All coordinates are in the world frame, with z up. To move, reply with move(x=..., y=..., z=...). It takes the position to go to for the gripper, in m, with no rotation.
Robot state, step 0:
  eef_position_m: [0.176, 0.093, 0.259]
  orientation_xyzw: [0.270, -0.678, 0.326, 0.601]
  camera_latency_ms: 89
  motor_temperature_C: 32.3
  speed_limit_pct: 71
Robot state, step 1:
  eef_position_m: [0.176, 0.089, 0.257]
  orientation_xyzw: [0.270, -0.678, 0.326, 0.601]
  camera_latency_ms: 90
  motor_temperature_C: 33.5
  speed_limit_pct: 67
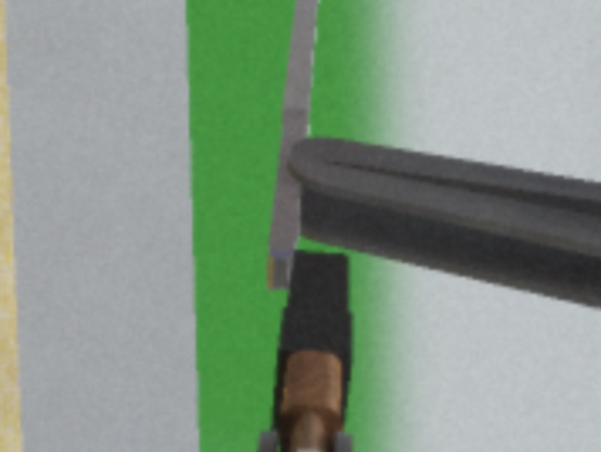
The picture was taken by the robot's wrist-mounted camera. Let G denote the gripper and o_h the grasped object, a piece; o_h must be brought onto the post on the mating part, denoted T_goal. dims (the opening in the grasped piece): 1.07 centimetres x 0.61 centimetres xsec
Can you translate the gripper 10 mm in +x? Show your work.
Now at [0.176, 0.089, 0.257]
Move by [0.010, 0.000, 0.000]
x: 0.176 + 0.010 = 0.186
y: 0.089 + 0.000 = 0.089
z: 0.257 + 0.000 = 0.257
Answer: move(x=0.186, y=0.089, z=0.257)
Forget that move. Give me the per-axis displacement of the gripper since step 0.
[0.000, -0.004, -0.002]
